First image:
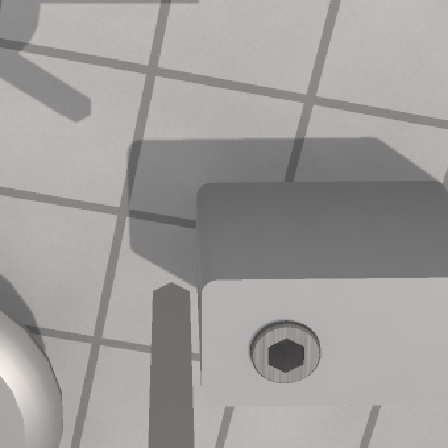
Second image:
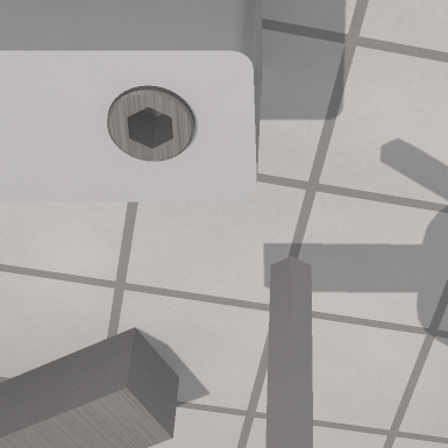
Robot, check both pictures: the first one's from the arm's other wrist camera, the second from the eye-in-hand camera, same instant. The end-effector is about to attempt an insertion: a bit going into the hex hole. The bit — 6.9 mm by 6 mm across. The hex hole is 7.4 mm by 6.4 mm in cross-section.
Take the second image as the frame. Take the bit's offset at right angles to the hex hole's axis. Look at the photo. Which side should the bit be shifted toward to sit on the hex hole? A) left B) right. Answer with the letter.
A

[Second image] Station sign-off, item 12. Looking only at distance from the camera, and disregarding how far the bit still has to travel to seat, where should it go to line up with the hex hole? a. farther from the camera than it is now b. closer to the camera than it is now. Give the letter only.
b

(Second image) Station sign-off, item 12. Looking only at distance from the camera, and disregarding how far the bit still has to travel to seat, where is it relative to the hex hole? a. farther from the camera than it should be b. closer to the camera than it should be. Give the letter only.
a

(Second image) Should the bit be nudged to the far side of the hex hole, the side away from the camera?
No
